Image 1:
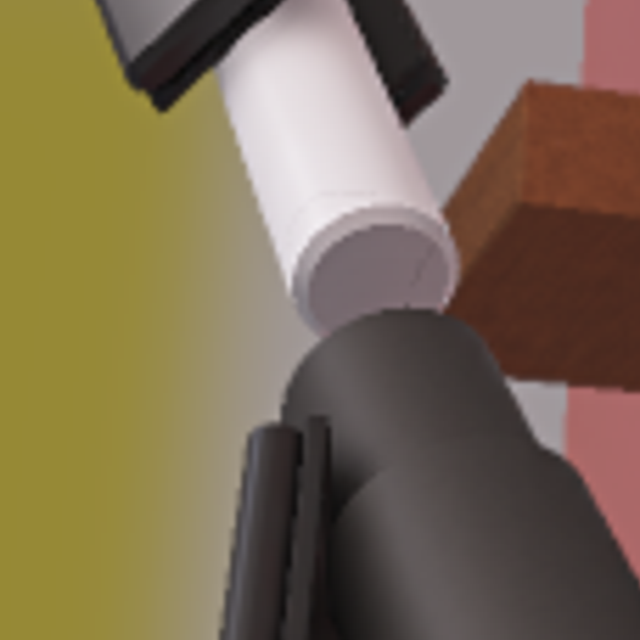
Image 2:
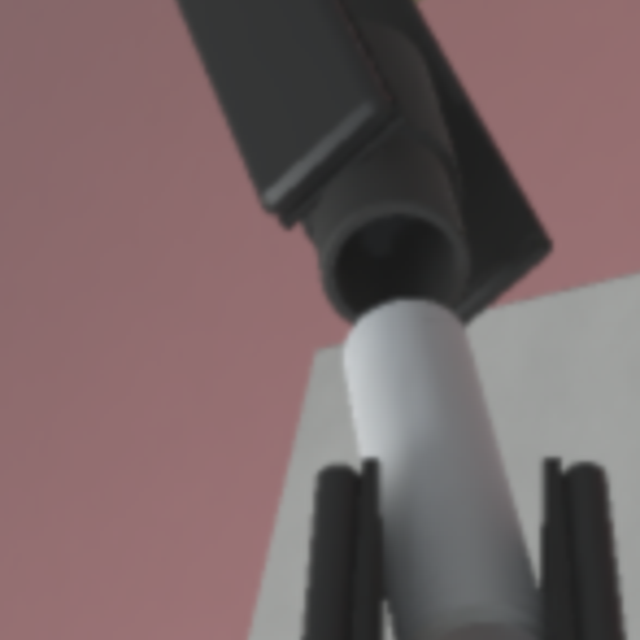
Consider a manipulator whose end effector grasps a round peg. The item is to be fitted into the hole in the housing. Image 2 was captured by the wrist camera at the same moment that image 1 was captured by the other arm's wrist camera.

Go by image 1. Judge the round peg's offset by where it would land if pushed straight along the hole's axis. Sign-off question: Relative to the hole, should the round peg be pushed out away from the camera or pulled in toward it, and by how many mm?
Out away from the camera, 1.5 mm
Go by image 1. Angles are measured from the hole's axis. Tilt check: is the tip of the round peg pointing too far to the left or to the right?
left
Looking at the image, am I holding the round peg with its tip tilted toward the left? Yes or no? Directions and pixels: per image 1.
Yes
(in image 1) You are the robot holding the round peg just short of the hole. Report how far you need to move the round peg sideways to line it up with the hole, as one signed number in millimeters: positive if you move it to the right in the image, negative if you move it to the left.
-2.9 mm
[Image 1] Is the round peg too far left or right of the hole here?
right
